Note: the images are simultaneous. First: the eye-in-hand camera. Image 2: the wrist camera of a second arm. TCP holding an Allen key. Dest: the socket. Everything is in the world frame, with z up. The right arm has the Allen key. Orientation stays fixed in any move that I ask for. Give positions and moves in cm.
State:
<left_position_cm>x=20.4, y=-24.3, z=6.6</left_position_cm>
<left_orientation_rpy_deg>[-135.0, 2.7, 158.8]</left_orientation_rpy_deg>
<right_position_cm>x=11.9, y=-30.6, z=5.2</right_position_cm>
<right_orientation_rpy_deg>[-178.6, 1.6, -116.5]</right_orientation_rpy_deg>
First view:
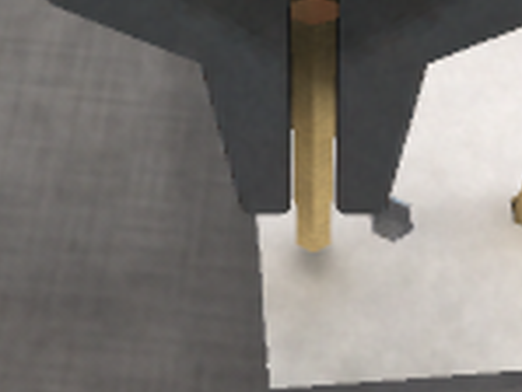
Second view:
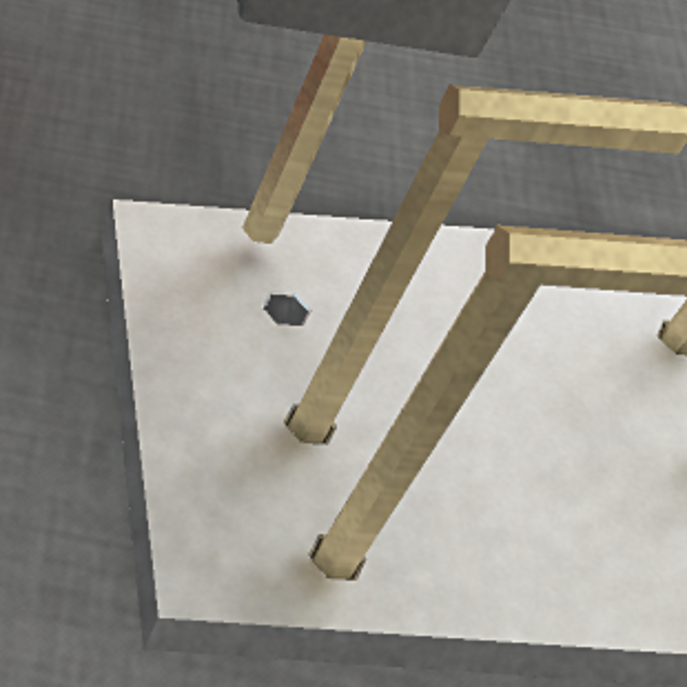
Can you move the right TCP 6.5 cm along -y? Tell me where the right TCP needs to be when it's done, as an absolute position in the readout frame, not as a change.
x=11.9, y=-37.1, z=5.2

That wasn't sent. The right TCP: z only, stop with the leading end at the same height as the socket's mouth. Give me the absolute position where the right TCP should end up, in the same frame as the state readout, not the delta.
x=11.9, y=-30.6, z=5.0
